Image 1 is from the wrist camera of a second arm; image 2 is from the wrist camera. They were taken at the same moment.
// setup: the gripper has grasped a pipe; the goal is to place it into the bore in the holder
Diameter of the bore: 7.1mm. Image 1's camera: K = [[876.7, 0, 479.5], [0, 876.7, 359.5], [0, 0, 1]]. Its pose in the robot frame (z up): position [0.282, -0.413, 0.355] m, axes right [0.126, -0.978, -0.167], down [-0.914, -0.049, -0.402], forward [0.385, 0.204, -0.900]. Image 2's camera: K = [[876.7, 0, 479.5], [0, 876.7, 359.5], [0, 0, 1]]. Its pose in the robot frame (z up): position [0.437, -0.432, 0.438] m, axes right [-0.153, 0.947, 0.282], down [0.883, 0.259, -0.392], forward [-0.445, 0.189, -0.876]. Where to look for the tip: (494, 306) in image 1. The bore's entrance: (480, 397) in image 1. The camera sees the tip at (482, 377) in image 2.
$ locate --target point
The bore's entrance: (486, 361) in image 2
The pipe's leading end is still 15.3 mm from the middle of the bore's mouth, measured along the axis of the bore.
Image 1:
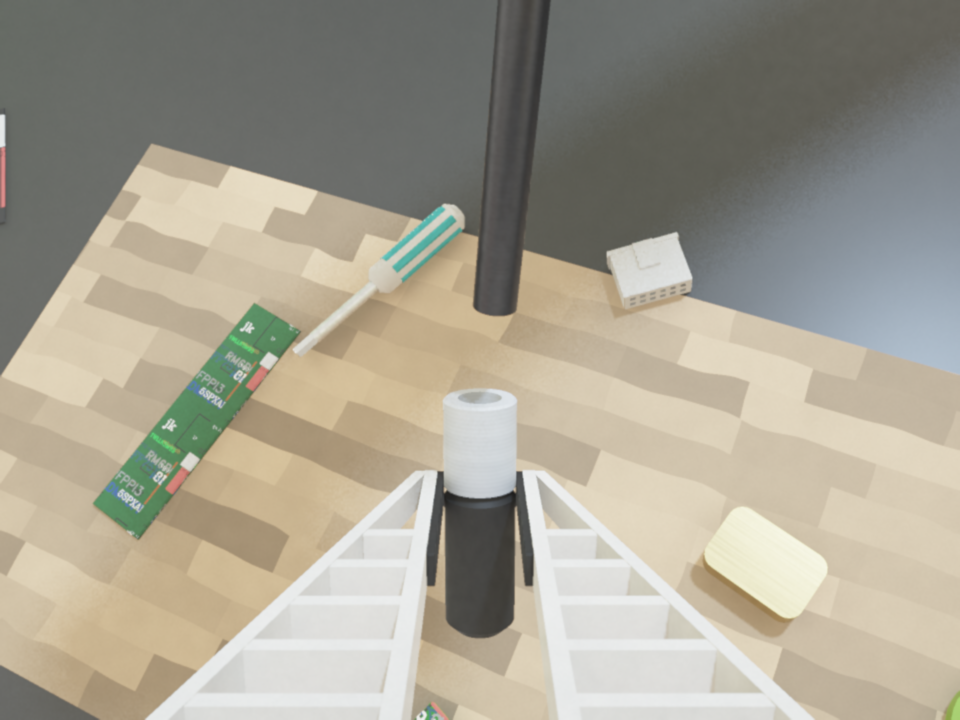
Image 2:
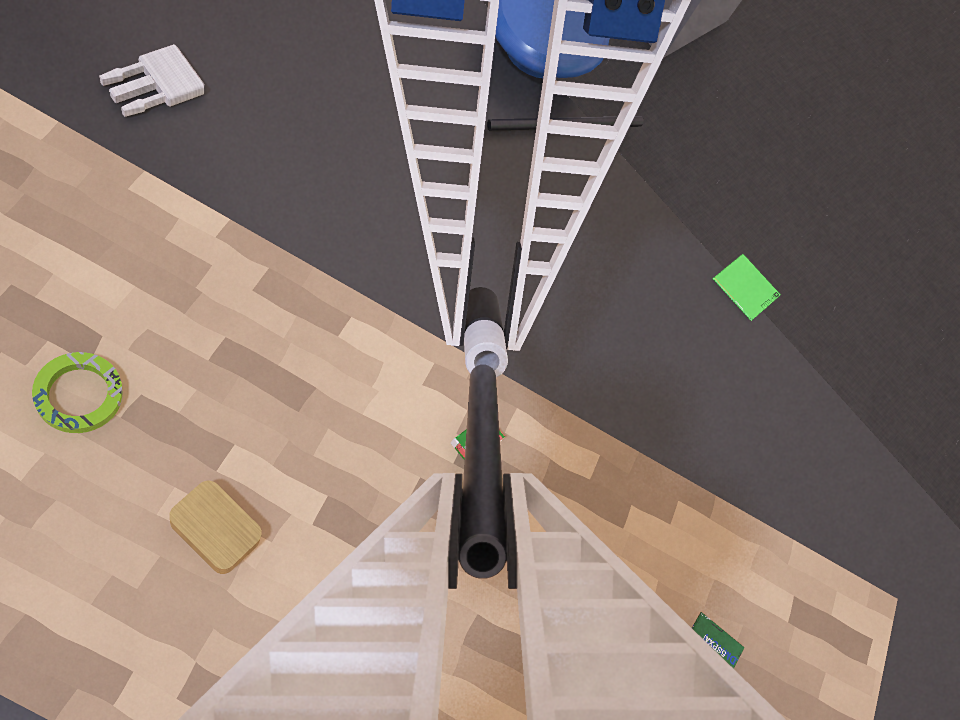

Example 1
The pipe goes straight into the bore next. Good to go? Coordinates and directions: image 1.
No. Tilt the pipe's back end 5° left and 15° farther from the camera, pivoting on its tip. Move the pipe 2.3 mm left and 3.5 mm farther from the camera. Then slide it straight in.
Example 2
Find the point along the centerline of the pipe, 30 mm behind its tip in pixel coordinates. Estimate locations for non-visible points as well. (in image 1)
(514, 105)
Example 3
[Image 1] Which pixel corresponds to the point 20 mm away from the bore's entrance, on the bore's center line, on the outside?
(480, 272)
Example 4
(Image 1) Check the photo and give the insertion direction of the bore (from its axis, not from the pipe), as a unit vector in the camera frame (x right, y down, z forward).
[0.00, 0.97, 0.24]
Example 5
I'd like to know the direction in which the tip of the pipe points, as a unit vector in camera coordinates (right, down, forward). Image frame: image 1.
[-0.08, 0.87, 0.48]
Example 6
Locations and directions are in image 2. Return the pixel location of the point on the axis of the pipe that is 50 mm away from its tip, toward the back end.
(482, 435)
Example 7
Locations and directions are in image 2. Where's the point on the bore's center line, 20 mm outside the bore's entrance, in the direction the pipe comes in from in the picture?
(491, 398)
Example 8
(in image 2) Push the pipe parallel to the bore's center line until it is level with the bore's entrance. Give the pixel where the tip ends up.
(480, 349)
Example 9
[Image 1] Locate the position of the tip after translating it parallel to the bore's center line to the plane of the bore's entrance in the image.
(494, 404)
